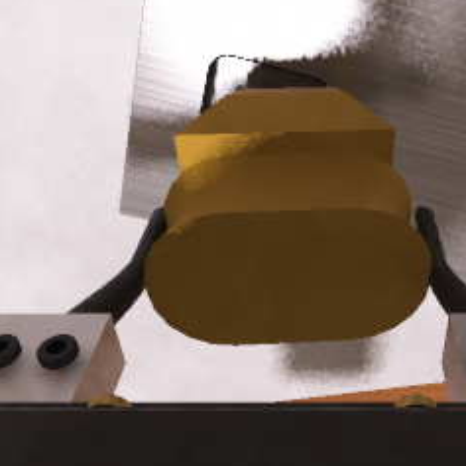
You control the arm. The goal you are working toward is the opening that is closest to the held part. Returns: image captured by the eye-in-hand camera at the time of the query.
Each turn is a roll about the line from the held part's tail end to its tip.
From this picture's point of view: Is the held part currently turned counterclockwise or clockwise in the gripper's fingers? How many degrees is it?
Clockwise, 0.2°
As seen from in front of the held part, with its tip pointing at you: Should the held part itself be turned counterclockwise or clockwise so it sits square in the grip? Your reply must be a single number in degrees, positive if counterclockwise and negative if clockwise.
-0.2
